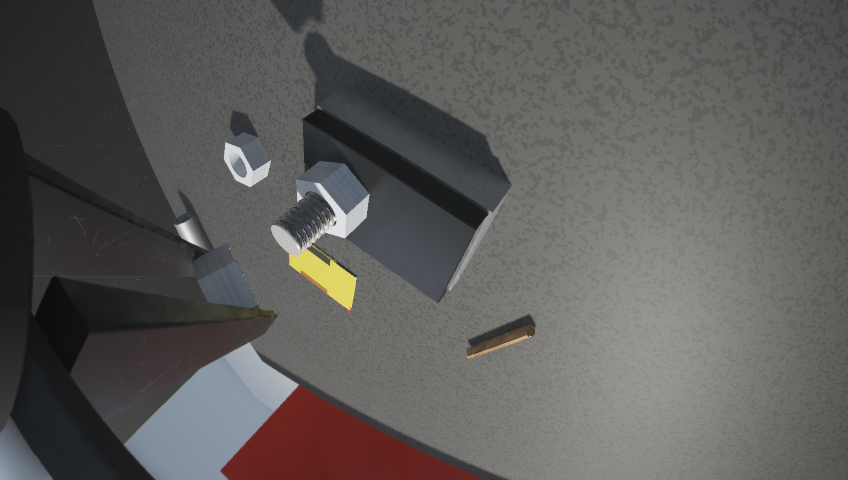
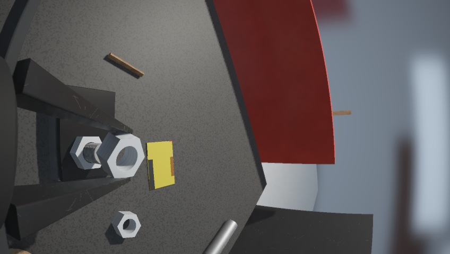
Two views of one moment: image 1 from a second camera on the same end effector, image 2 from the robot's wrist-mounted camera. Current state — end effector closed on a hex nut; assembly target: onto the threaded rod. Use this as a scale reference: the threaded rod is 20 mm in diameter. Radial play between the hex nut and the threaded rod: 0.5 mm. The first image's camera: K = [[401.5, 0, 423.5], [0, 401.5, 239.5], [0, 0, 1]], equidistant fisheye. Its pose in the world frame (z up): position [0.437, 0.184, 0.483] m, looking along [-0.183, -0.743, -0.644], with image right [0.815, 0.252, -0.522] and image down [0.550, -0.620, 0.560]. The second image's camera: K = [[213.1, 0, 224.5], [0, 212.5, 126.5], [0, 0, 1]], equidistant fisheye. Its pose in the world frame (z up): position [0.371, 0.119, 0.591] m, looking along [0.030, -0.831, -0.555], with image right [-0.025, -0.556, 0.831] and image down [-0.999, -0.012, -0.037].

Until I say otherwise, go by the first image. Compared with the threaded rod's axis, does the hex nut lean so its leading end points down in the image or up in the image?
down
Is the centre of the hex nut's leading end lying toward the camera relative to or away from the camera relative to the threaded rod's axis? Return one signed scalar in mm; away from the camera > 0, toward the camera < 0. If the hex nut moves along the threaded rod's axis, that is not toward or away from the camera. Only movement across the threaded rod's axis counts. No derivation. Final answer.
-5.7
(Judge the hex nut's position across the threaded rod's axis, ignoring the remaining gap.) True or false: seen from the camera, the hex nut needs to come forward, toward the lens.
False
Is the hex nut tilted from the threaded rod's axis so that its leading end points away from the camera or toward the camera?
toward
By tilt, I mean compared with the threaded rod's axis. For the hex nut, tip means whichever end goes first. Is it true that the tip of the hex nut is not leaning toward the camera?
No
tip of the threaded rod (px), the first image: (284, 240)
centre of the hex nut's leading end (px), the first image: (246, 283)
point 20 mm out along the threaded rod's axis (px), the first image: (253, 270)
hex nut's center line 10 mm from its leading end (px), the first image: (225, 293)
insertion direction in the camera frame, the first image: [0.55, -0.63, 0.55]
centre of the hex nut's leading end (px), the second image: (115, 150)
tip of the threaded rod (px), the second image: (103, 154)
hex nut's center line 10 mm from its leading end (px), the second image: (122, 155)
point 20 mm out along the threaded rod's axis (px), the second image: (114, 155)
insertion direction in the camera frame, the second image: [-0.89, 0.04, 0.46]
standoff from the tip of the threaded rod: 27.5 mm
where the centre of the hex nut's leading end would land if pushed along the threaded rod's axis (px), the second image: (99, 149)
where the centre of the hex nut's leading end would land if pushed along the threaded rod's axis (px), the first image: (290, 241)
